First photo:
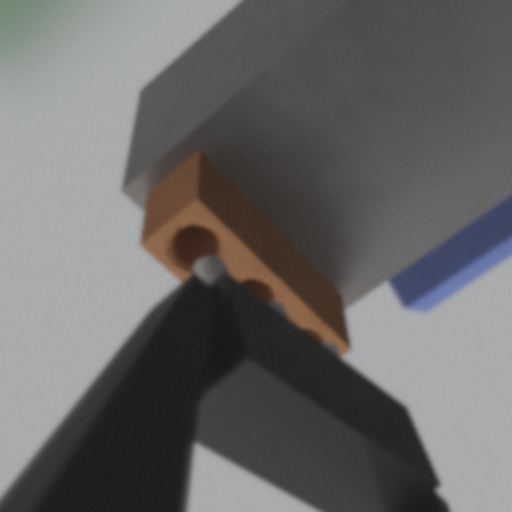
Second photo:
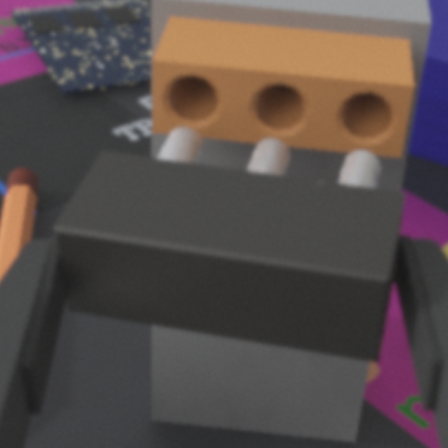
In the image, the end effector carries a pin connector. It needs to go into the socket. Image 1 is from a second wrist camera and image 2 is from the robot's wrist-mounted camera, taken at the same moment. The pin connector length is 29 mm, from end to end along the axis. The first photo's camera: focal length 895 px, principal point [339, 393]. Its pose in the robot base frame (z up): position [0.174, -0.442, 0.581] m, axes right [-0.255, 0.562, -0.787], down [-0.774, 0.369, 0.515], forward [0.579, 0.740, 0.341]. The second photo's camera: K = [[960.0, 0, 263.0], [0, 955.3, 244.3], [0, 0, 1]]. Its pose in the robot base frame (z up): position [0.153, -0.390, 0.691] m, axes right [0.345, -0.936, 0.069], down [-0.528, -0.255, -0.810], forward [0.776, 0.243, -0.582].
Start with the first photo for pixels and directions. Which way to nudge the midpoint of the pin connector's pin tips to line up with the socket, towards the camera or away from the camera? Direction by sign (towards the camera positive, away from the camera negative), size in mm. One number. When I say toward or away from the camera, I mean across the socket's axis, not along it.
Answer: -1.9

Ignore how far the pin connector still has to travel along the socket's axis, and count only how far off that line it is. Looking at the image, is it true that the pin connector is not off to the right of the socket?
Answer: No

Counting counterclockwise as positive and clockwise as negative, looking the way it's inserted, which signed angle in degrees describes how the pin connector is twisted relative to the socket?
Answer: 3°

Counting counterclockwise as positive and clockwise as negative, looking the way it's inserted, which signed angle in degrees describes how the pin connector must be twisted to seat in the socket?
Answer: -3°

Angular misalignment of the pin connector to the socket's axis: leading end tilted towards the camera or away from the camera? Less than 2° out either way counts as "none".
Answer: towards

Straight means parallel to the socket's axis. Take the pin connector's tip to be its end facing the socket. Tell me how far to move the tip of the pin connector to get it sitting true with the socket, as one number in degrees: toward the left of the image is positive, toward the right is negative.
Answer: -9°

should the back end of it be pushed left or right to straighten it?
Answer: left
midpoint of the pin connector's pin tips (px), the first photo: [270, 314]
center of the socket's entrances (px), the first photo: [251, 300]
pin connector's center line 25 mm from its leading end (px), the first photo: [309, 437]
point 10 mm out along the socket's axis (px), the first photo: [253, 340]
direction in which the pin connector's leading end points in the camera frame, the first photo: [-0.25, -0.67, 0.70]
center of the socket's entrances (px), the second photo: [279, 110]
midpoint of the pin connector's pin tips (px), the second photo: [273, 153]
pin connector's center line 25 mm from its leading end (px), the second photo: [225, 275]
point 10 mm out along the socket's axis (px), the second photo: [274, 145]
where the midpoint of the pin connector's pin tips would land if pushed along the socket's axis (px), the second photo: [276, 130]
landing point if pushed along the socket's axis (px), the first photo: [268, 289]
